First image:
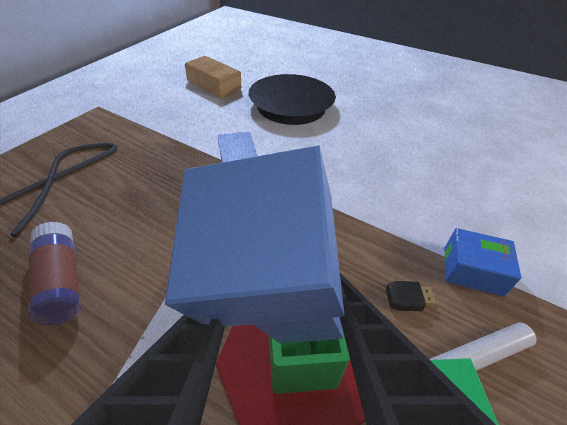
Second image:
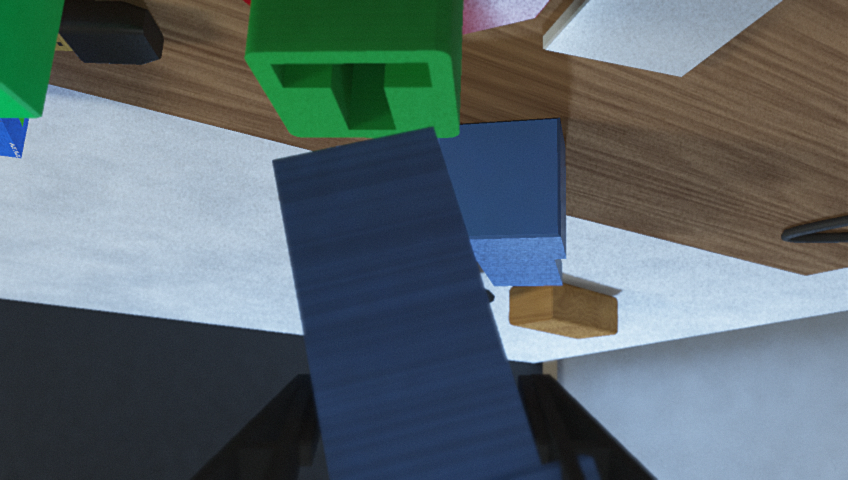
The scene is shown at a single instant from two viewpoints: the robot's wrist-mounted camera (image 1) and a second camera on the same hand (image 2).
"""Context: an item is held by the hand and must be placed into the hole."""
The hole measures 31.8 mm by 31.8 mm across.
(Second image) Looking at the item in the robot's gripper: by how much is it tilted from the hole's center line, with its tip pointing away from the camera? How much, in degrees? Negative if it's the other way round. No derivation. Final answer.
16

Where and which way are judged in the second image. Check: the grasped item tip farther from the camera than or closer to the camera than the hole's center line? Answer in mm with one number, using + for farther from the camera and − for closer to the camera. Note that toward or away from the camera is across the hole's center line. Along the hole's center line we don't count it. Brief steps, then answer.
The second image: tip at x=360, y=186, hole at x=361, y=99
The first image: tip at x=309, y=309, hole at x=307, y=326
Let g be the gap along the axis, d the offset away from the second image's camera, and s the offset to the right in the second image
s ≈ 1.1 mm
In the second image it looks 17.9 mm out along the axis: 0.9 g + 0.44 d = 17.9
In the first image it looks 8.3 mm out along the axis: 0.46 g + 0.88 d - 0.11 s = 8.3
Solving: g = 20.4 mm, d = -1.1 mm
=> -1.1

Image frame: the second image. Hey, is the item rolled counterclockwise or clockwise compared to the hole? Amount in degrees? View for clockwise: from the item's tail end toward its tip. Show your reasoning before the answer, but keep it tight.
Across its tip, its midline runs from x=288, y=202 to x=430, y=171
Matched to the hole, that would run from x=290, y=205 to x=430, y=168
So it's rolled about 5° clockwise
=> 5 degrees clockwise

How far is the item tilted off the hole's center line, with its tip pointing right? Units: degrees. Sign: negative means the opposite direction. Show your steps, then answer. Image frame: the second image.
Tip at x=360, y=186
50 mm back along its center line: x=416, y=413
If it were straight, that would be at x=344, y=433
The difference has a component of 67.8 px right
At about 5.44 px/mm, that's 67.8 / 5.44 = 12.5 mm
Its tail end leans asin(12.5 / 50) = 14° that way, so its tip points left
=> -14
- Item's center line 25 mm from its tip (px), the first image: x=299, y=295
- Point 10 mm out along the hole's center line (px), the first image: x=309, y=317
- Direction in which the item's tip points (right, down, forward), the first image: [0.24, 0.49, 0.84]
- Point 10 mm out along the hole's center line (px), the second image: x=358, y=142
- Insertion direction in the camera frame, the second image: [0.04, -0.96, 0.28]
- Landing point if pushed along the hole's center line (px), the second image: x=366, y=97
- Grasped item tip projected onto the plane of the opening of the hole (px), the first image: x=305, y=327

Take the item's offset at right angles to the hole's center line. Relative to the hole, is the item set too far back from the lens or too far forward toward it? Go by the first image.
Too far forward toward the lens, 1.2 mm.
